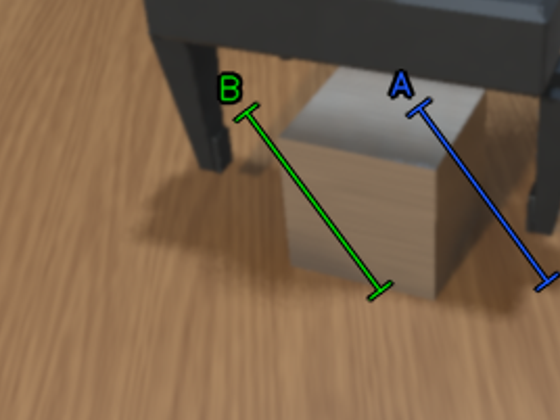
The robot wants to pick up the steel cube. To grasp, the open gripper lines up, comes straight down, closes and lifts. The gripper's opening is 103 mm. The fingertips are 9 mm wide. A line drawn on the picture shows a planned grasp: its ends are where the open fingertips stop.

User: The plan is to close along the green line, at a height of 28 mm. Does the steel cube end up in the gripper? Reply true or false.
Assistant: false
